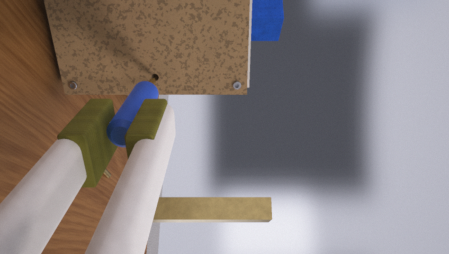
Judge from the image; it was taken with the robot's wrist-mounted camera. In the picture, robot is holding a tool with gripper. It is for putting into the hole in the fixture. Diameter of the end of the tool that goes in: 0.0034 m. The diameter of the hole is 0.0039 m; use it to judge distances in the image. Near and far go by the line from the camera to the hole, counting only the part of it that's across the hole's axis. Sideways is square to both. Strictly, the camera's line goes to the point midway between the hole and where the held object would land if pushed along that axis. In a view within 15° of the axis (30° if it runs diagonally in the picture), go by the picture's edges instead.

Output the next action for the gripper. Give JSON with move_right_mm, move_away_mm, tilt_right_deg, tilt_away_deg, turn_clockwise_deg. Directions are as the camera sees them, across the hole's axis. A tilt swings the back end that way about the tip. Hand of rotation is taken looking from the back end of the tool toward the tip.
{"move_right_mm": 0.1, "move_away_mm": 0.1, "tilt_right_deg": 0, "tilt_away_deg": 0, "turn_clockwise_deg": 0}
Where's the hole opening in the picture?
(155, 77)
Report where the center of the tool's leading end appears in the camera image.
(154, 78)
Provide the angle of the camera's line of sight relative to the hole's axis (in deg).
21.5°
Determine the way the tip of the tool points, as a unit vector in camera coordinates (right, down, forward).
[0.00, -0.45, 0.89]
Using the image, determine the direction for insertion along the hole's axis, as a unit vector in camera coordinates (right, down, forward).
[0.00, -0.45, 0.89]
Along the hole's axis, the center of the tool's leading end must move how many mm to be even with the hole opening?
2 mm
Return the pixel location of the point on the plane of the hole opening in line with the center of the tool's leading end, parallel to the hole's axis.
(155, 77)
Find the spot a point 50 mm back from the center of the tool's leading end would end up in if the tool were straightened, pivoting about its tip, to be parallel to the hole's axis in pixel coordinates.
(130, 119)
